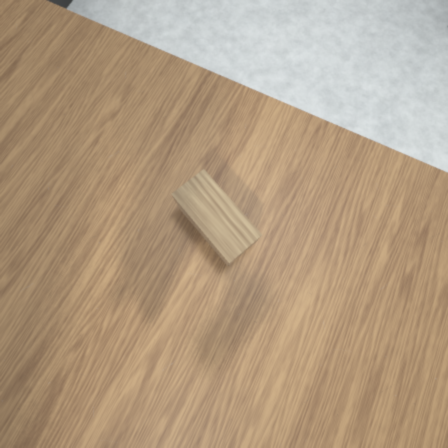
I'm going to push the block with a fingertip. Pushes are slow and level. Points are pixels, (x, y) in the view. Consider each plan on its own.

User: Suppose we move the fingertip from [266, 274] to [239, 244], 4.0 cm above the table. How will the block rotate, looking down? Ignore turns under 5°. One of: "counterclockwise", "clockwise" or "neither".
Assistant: neither

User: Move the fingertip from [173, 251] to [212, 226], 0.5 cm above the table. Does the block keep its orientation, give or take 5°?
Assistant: Yes.

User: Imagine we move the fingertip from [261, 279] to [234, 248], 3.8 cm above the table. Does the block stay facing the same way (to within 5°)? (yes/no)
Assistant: yes

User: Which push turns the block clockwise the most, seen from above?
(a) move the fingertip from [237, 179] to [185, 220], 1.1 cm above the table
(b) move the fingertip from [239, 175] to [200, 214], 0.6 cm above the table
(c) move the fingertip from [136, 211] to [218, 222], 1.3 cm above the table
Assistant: (c)
